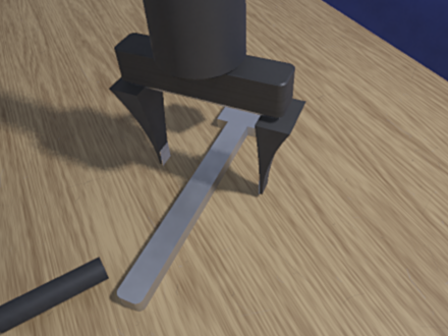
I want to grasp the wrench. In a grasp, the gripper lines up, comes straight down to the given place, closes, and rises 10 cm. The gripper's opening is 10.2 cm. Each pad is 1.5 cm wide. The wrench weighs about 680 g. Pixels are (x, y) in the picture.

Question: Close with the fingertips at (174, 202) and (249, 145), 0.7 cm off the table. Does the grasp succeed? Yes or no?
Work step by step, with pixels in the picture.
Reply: Way in: a finger hits the wrench at (176, 200).
Answer: No
